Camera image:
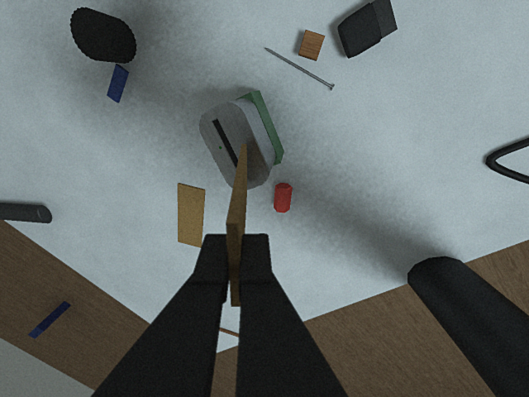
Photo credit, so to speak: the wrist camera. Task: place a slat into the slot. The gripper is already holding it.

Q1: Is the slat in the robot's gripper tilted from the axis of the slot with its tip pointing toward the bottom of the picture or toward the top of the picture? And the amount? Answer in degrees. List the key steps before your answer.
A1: Tip at (244, 168)
50 mm back along its center line: (241, 202)
If it were straight, that would be at (220, 203)
The difference has a component of 1.5 px toward the top of the picture
At about 1.8 px/mm, that's 1.5 / 1.8 = 0.8 mm
Its back end leans asin(0.8 / 50) = 1° that way, so its tip points toward the bottom of the picture
=> 1° down
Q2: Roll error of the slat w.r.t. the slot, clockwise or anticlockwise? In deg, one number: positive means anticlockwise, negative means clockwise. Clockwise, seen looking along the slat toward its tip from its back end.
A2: -26
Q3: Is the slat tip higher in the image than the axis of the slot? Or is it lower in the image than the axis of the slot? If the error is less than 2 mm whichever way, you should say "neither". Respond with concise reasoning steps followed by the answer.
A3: Tip at (244, 168), slot at (226, 144)
Gap along the axis ≈ 5.2 mm
Pushed straight in, it lands at (246, 166)
Its miss has a component of 20.6 px toward the bottom of the picture
Scale that way ≈ 1.4 px/mm
Offset = 20.6 / 1.4 = 14.7 mm
=> lower
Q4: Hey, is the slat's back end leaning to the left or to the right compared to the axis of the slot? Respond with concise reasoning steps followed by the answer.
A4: Tip at (244, 168)
50 mm back along its center line: (241, 202)
If it were straight, that would be at (220, 203)
The difference has a component of 20.4 px to the right
At about 1.99 px/mm, that's 20.4 / 1.99 = 10.3 mm
Its back end leans asin(10.3 / 50) = 12° that way, so its tip points to the left
=> right
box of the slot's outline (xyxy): [211, 118, 240, 168]
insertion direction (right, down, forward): [0.16, -0.46, 0.87]
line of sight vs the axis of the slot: 23°
